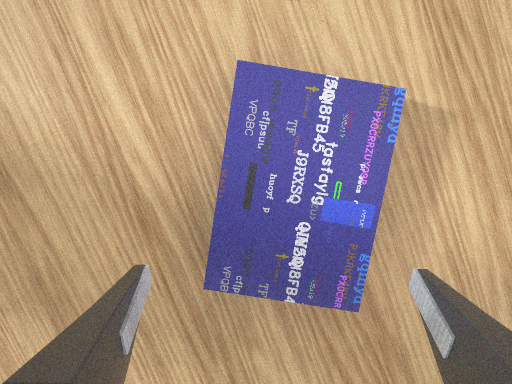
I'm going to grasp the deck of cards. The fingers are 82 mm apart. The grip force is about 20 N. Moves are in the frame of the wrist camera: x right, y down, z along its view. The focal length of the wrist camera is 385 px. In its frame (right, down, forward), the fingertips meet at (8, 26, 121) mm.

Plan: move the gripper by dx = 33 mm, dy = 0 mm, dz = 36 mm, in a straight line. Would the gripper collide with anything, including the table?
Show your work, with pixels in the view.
Path of the gripper's tip: (281, 275) to (355, 257)
Height above the table: 34 mm to -2 mm
After 24 mm, a finger hits the deck of cards at (208, 272).
Answer: Yes

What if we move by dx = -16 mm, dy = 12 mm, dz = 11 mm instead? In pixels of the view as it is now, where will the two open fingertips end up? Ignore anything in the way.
(111, 303) and (350, 306)

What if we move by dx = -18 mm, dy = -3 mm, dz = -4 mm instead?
(86, 266) and (356, 271)
